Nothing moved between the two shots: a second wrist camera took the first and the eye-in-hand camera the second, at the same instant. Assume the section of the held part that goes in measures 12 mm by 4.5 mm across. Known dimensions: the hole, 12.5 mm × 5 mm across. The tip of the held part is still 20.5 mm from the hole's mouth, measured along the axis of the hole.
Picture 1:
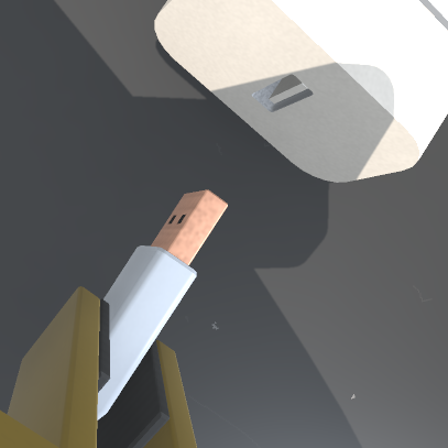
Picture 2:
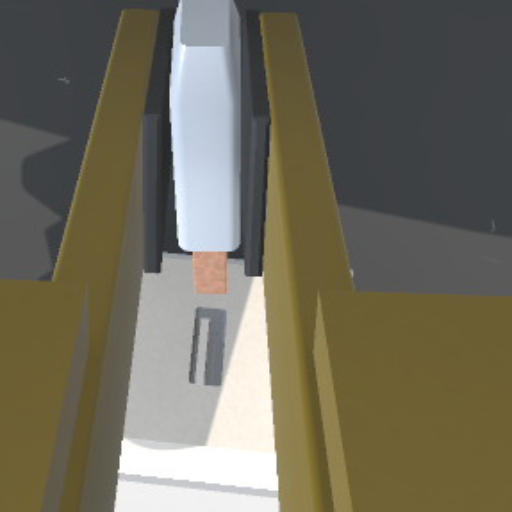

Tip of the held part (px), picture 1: [205, 198]
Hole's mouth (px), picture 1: [280, 94]
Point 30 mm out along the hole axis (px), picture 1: [184, 242]
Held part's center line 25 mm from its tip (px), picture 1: [125, 322]
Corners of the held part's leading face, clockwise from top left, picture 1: [184, 192], [207, 188], [229, 204], [204, 207]
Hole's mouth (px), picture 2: [208, 345]
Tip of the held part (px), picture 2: [211, 258]
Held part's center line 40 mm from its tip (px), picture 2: [206, 48]
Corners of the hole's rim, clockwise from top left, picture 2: [196, 306], [227, 309], [221, 386], [188, 383]
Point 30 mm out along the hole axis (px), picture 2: [212, 248]
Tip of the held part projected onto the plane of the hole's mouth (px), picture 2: [208, 323]
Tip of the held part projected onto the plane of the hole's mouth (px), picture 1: [269, 101]
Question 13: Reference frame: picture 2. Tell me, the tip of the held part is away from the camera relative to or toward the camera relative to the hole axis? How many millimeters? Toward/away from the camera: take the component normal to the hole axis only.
Away, 4 mm
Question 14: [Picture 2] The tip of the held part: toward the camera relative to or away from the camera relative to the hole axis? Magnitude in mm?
Away, 4 mm
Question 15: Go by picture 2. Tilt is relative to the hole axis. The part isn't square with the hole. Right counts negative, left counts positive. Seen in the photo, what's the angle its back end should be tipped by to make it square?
-2°
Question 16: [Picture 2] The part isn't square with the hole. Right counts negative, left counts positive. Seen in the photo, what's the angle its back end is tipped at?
2°
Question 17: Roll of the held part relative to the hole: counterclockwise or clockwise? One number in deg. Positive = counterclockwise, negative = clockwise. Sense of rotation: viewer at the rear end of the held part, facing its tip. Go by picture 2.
4
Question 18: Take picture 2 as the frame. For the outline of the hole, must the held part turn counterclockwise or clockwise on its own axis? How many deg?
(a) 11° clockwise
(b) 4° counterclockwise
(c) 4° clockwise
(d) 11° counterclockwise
c
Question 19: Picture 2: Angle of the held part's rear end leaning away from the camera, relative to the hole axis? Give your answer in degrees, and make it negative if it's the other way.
7
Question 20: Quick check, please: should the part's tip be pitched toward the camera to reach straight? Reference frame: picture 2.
No
